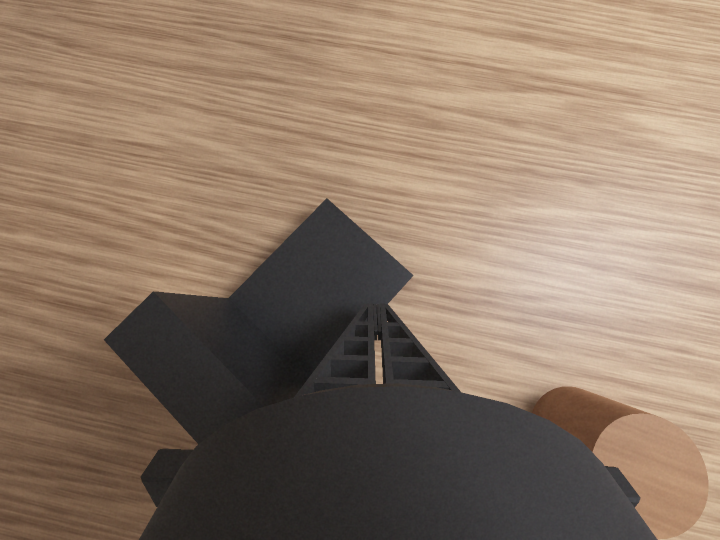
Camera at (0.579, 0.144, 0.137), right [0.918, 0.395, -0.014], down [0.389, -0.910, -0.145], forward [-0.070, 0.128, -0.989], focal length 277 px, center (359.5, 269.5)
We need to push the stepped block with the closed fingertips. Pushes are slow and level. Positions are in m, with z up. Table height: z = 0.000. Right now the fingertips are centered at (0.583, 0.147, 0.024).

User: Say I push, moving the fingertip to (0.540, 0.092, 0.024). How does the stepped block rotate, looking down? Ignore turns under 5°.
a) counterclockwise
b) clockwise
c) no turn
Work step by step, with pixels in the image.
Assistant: The push goes from (376, 308) to (219, 395).
In the image, it goes mostly left.
The center of mass is at (278, 328).
The push's line passes below the center of mass.
Pushing left, below the center of mass, turns it clockwise.
Answer: b

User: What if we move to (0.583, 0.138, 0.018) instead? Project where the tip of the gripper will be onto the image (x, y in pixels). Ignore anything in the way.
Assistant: (367, 328)

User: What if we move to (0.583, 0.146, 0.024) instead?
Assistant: (375, 309)
